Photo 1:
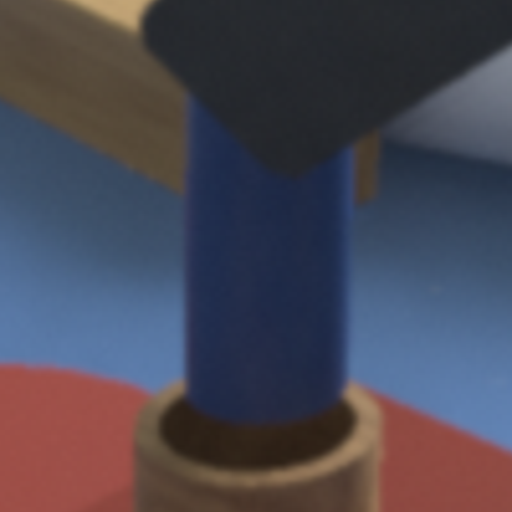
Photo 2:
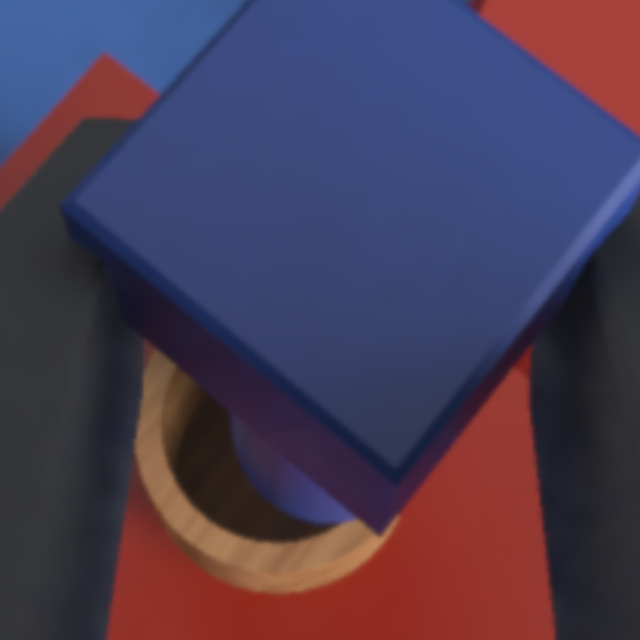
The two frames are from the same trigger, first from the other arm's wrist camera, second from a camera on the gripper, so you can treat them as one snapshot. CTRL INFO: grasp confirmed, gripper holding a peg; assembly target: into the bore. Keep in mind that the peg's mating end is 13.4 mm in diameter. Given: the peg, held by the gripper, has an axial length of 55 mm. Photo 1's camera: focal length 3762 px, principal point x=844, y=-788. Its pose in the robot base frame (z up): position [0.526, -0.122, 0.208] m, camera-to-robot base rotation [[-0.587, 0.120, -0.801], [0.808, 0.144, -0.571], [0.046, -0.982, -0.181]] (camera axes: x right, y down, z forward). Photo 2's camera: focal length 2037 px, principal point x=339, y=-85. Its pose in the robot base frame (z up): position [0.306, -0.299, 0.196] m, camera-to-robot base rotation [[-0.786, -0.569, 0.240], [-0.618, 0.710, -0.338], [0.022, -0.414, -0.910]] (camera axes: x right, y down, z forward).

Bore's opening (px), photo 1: x=258, y=422
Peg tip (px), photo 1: x=266, y=383
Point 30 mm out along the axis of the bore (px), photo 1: x=265, y=72
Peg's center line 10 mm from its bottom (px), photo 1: x=268, y=268
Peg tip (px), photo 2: x=331, y=420
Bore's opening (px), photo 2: x=278, y=421
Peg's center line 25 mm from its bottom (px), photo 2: x=342, y=334
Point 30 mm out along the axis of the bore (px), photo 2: x=275, y=318
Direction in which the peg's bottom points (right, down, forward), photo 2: [-0.03, 0.42, 0.91]
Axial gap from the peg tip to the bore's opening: 2 mm
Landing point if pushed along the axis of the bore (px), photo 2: x=330, y=425
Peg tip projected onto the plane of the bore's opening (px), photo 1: x=265, y=400

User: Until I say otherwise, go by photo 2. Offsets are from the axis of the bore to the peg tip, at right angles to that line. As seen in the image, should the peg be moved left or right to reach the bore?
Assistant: Left

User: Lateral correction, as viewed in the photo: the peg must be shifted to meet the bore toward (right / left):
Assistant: Left

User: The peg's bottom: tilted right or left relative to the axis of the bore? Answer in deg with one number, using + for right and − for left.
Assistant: 0

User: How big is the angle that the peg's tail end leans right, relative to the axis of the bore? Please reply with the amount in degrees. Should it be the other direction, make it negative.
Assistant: 0
